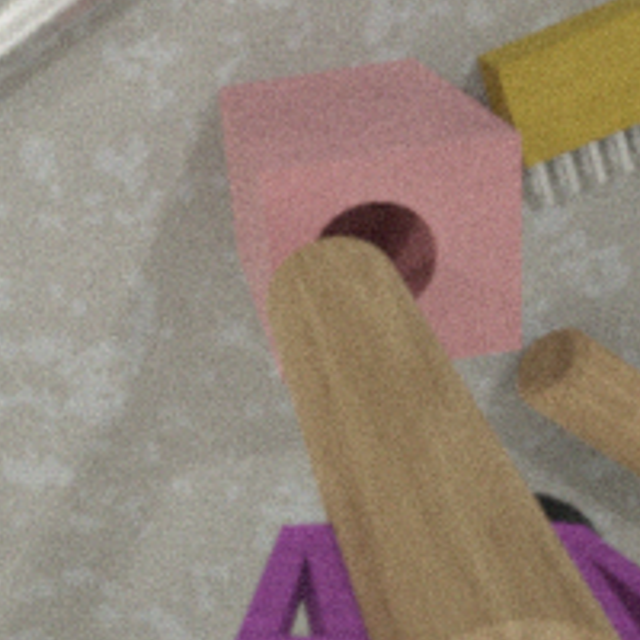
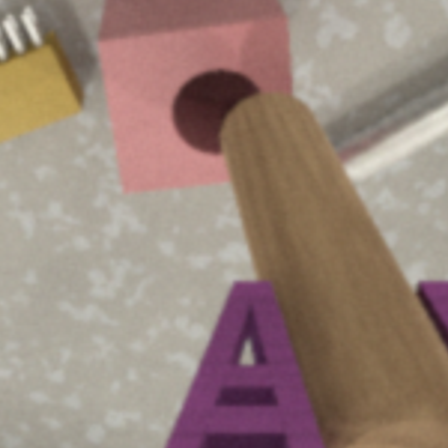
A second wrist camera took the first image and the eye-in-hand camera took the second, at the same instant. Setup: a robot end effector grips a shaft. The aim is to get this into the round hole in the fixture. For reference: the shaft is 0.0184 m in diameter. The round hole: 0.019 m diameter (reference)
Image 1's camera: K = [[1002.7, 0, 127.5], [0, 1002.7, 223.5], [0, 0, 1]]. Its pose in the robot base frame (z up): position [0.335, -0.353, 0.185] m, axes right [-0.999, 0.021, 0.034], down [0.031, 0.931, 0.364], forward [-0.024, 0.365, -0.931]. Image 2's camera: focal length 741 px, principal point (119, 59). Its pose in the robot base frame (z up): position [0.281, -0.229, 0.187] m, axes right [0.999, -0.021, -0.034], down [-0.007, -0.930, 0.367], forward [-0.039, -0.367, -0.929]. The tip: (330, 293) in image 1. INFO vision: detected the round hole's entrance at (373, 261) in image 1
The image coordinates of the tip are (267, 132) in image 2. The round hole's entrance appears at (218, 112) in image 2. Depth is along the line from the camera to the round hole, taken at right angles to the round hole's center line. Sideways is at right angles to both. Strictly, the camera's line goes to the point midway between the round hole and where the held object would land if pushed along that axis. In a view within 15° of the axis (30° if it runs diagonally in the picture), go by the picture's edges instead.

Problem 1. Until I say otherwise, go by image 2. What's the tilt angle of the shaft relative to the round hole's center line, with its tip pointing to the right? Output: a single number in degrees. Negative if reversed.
-2

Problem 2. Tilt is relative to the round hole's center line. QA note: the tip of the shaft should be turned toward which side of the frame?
Right

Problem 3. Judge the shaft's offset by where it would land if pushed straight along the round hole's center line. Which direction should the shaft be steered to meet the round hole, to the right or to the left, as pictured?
It should be steered to the left.

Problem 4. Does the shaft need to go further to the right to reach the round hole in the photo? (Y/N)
N
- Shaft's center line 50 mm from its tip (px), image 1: (433, 528)
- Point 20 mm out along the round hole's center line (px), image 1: (414, 324)
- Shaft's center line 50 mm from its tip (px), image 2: (341, 314)
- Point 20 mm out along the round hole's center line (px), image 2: (229, 162)
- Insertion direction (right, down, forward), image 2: [0.03, -0.37, 0.93]
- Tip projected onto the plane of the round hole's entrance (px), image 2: (260, 111)
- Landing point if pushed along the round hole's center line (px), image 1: (316, 266)
